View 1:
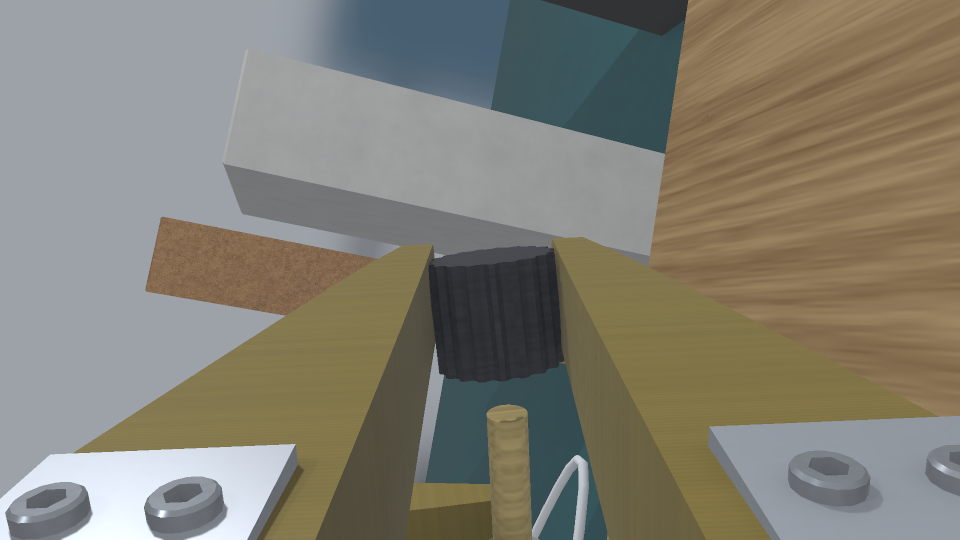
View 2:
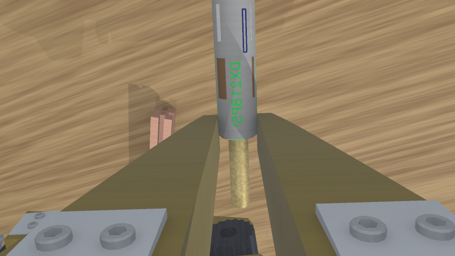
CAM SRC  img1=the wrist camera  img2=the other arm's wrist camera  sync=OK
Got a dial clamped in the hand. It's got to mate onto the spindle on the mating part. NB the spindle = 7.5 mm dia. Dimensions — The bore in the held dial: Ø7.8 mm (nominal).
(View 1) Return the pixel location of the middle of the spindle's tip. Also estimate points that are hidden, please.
(507, 413)
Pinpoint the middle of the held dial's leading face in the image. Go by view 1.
(501, 363)
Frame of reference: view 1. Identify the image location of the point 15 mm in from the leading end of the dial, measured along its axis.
(492, 277)
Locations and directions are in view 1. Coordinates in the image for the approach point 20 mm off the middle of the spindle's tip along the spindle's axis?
(502, 309)
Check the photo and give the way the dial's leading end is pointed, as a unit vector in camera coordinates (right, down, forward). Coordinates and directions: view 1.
[0.11, 0.98, 0.14]
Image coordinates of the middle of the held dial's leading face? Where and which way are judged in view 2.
(228, 232)
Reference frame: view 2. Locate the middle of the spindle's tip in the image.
(240, 203)
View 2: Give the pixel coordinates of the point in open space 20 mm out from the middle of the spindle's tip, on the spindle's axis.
(242, 246)
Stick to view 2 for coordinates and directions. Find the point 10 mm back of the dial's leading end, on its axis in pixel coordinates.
(232, 253)
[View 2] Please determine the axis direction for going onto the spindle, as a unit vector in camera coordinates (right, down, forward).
[-0.04, -0.96, -0.28]
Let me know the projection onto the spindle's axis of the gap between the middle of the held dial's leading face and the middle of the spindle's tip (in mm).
12.1 mm
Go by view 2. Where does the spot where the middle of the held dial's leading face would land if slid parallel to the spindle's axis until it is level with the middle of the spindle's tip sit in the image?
(226, 205)
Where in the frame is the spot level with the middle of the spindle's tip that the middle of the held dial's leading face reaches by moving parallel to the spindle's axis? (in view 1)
(504, 427)
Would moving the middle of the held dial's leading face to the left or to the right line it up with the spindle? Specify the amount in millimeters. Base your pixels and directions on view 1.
Right, 0.6 mm
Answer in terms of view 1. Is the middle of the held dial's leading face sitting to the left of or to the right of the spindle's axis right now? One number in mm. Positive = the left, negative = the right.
0.6
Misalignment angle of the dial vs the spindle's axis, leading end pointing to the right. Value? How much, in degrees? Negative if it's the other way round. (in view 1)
3
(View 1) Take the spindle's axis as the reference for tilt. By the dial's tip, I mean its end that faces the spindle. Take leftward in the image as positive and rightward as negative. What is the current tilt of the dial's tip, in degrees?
-3°
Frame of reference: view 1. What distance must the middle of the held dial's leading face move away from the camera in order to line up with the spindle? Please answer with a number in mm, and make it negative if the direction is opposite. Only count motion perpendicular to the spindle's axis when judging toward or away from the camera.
5.7
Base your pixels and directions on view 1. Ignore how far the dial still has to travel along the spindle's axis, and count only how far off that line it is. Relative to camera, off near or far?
Near
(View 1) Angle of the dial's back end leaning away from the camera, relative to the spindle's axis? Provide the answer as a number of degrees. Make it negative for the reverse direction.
6
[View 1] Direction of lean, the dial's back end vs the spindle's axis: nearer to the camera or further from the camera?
Further
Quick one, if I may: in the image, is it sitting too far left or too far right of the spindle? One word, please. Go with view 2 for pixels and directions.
left
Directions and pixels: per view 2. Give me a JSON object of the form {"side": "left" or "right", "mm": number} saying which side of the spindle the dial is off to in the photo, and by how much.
{"side": "left", "mm": 5.6}
